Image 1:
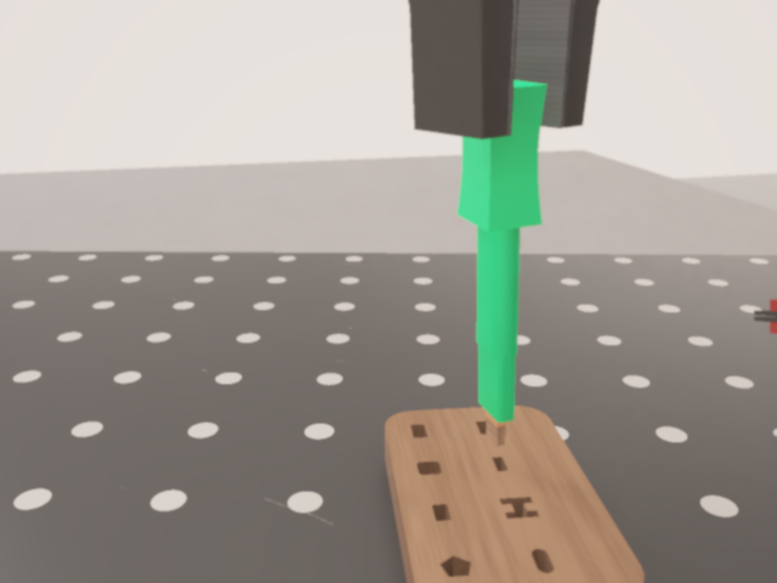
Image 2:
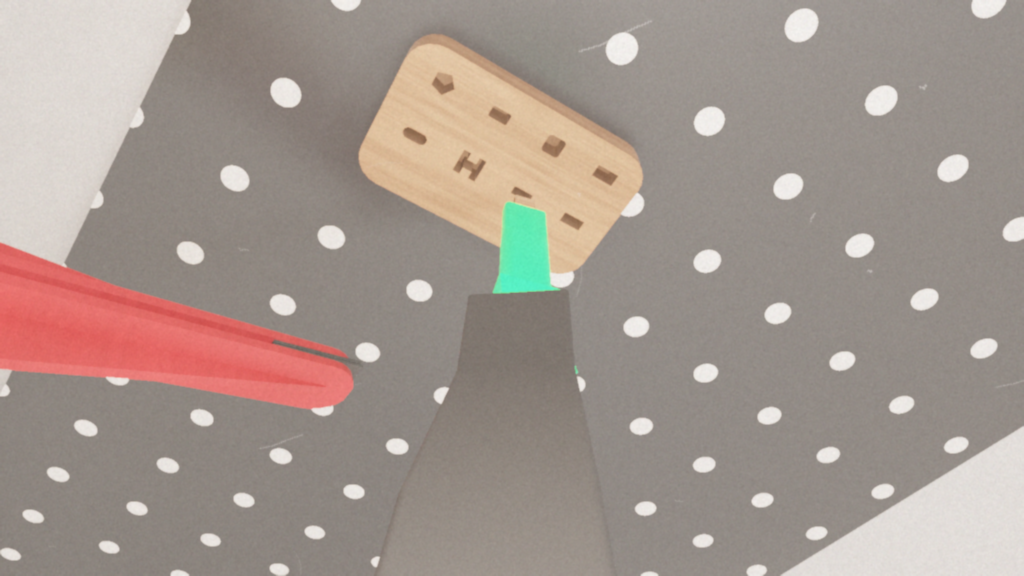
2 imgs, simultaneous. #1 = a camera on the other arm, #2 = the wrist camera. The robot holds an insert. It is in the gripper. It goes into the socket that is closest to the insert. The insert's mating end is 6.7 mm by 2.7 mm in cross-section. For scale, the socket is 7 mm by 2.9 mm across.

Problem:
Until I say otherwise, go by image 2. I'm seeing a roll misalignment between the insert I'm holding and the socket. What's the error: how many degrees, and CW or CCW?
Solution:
13° CCW
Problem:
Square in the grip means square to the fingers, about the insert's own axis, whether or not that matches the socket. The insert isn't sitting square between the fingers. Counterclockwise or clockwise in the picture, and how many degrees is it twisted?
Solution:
Clockwise, 22°
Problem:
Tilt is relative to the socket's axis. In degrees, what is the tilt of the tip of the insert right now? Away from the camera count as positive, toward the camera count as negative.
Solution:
+2°
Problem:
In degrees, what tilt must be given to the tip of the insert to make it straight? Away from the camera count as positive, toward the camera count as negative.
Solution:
-2°
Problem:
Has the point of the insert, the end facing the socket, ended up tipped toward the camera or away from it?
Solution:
Away from it
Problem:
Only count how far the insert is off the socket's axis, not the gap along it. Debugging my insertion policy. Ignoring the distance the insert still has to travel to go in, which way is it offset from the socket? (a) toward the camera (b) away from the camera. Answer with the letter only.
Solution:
a
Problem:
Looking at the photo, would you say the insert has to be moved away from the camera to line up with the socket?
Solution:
Yes
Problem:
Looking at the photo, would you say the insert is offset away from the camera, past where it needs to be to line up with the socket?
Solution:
No
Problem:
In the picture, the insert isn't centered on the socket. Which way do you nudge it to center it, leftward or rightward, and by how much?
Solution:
Leftward, 1 mm
